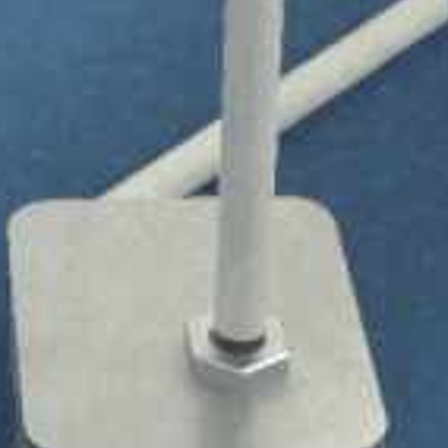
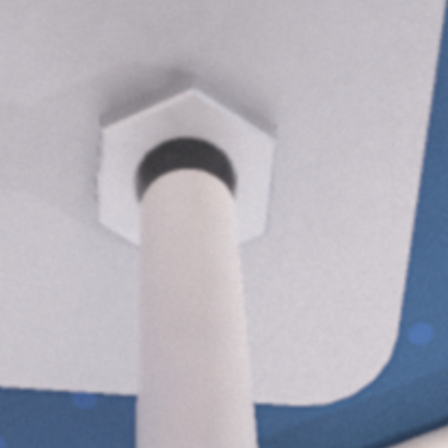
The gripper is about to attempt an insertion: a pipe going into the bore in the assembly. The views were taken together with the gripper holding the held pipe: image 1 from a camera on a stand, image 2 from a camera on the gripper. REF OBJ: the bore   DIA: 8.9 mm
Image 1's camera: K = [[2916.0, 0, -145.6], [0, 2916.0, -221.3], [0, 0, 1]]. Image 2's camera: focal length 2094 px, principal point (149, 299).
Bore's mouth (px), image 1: (237, 336)
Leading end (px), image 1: (240, 324)
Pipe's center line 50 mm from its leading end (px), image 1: (252, 53)
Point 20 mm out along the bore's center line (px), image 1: (241, 232)
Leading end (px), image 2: (187, 213)
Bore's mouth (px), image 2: (185, 184)
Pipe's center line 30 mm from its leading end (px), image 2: (194, 380)
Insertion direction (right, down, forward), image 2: [0.00, -0.46, 0.89]
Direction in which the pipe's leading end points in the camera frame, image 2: [0.00, -0.46, 0.89]
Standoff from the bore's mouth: 0.33 cm
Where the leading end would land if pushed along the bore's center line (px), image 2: (186, 198)
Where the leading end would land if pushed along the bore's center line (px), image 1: (239, 341)

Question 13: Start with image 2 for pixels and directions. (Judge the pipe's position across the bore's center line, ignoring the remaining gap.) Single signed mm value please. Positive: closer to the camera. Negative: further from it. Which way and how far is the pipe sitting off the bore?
-1.3

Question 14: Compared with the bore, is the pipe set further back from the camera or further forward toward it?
Further back
